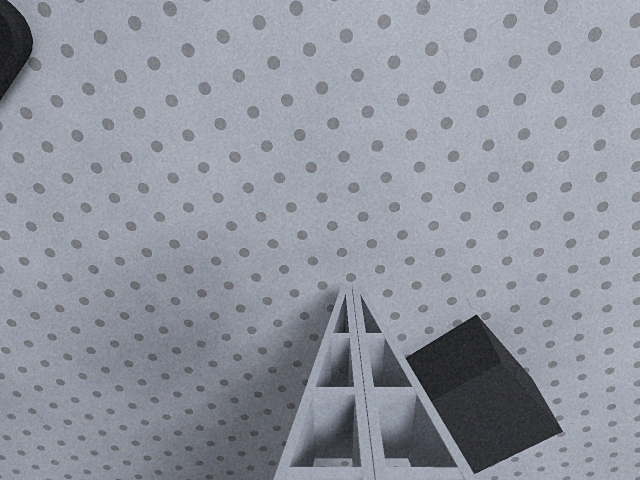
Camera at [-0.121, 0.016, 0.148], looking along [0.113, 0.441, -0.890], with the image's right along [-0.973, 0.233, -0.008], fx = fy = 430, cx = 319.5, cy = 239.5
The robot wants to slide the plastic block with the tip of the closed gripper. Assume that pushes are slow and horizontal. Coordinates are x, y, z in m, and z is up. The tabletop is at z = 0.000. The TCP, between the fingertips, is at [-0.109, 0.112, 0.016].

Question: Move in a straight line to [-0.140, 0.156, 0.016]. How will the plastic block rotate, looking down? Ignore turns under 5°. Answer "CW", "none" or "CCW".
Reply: none
